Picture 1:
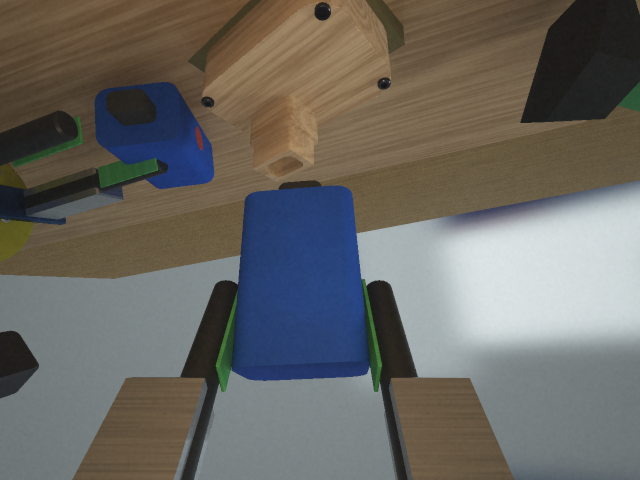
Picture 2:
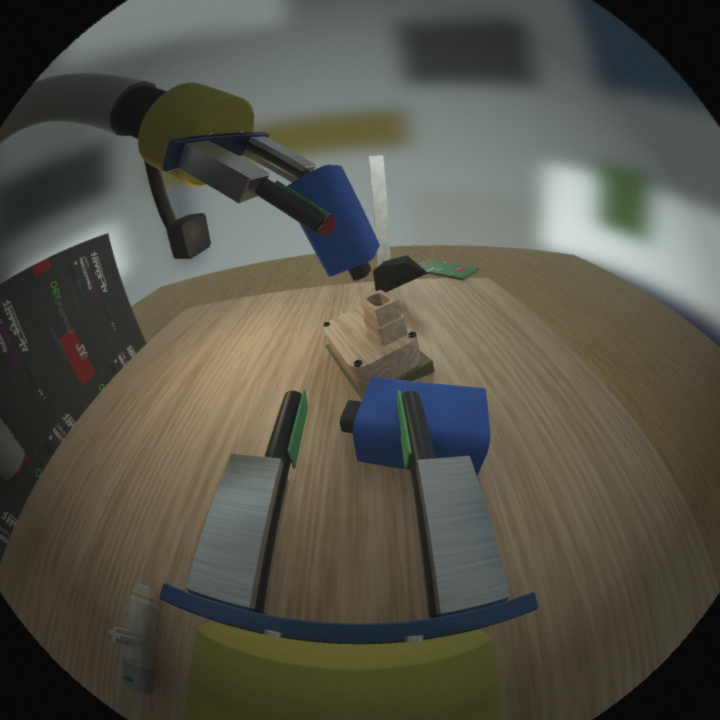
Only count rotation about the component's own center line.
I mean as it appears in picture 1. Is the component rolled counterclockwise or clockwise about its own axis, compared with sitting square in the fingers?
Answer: counterclockwise
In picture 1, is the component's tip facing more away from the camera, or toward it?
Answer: away
